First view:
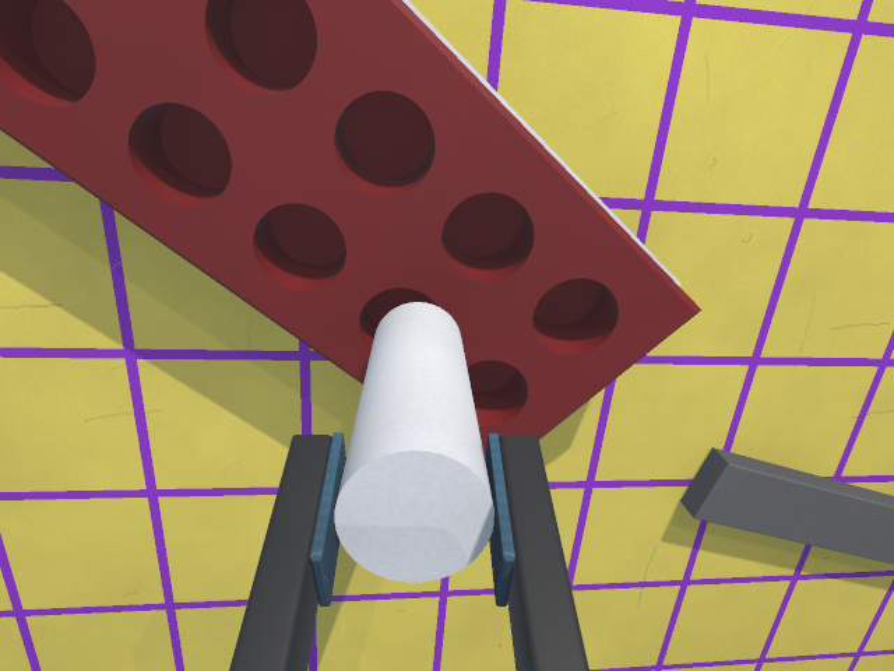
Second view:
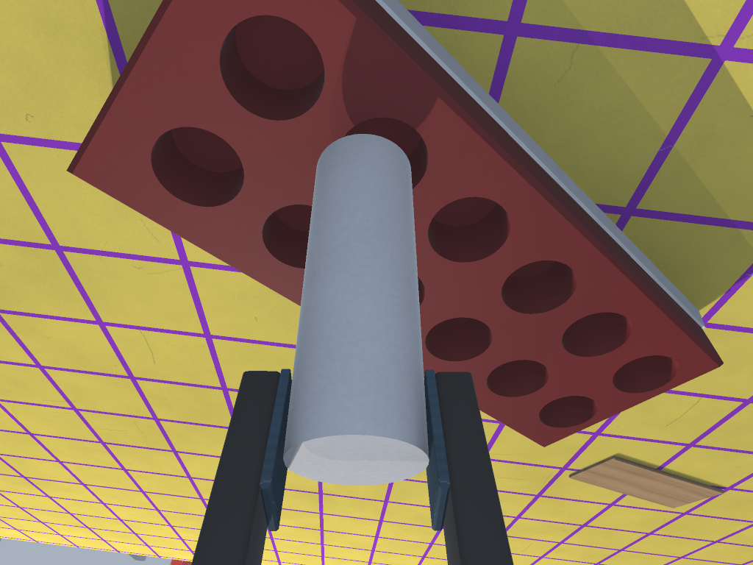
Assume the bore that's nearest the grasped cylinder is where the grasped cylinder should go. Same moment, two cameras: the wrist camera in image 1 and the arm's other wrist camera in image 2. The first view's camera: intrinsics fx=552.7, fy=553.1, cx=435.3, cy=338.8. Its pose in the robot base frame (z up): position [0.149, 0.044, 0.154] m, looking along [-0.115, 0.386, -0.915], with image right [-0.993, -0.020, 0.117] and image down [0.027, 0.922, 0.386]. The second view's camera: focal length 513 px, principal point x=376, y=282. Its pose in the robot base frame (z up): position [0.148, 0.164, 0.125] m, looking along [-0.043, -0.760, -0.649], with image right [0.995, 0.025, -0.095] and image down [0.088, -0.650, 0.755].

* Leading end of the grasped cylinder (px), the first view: x=417, y=344
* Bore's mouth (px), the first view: x=401, y=327
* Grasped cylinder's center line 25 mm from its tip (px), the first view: x=417, y=390
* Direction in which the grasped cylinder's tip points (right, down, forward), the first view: [-0.02, -0.35, 0.94]
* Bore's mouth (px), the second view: x=382, y=160
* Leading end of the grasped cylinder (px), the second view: x=363, y=173
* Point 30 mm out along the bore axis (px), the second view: x=384, y=243
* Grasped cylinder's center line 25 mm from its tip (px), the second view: x=361, y=261
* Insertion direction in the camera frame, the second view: [-0.01, -0.68, 0.73]
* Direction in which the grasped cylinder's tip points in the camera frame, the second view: [0.00, -0.78, 0.62]
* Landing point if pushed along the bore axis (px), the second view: x=364, y=157
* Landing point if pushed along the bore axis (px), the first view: x=418, y=329
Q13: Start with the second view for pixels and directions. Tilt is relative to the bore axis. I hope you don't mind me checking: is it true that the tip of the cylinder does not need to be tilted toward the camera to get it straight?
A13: Yes
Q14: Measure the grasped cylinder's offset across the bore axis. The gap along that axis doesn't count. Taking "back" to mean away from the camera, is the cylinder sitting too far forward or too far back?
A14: too far forward
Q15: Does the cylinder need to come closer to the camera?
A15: No.
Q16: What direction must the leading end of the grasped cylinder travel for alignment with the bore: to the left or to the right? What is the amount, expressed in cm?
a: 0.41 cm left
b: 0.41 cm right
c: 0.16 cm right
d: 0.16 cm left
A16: b
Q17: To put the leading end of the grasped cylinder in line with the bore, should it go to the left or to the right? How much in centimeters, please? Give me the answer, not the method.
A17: 0.41 cm right
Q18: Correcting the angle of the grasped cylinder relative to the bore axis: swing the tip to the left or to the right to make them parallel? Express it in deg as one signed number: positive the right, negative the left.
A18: 0
